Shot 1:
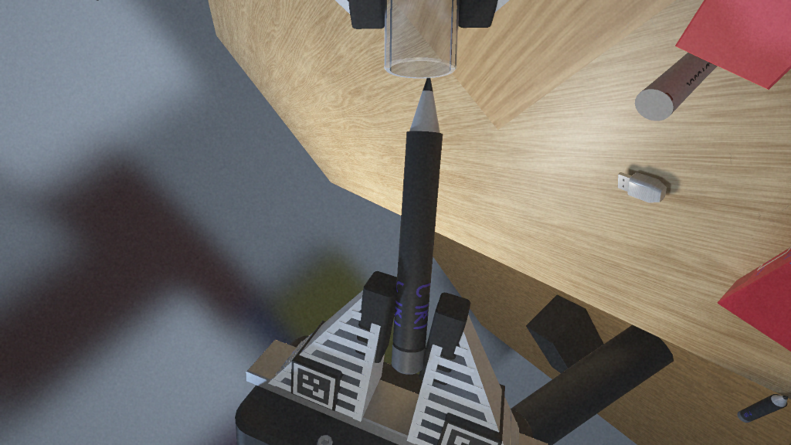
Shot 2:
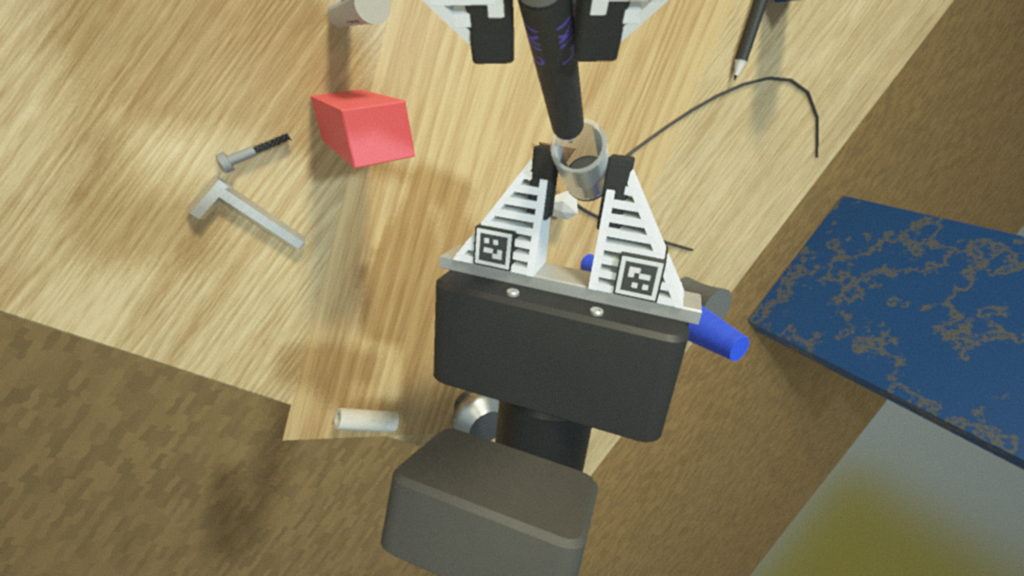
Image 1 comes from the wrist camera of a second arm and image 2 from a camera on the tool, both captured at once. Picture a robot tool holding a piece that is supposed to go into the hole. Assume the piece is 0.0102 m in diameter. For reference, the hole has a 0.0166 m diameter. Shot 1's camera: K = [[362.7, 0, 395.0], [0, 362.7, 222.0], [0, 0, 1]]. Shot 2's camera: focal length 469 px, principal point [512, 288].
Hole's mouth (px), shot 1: [420, 69]
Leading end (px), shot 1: [428, 77]
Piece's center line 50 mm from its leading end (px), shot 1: [415, 255]
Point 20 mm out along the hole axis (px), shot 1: [418, 145]
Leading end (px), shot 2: [570, 141]
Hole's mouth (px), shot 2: [578, 145]
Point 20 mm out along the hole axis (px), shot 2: [571, 121]
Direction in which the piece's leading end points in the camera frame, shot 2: [0.19, 0.07, 0.98]
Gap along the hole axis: 2.0 mm
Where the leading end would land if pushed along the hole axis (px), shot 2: [571, 143]
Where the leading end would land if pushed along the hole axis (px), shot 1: [428, 70]
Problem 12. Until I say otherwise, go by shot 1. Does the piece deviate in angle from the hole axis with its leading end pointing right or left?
Right
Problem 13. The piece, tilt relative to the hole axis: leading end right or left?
Right
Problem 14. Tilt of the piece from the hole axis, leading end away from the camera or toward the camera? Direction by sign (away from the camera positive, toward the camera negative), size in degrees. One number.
-0.6
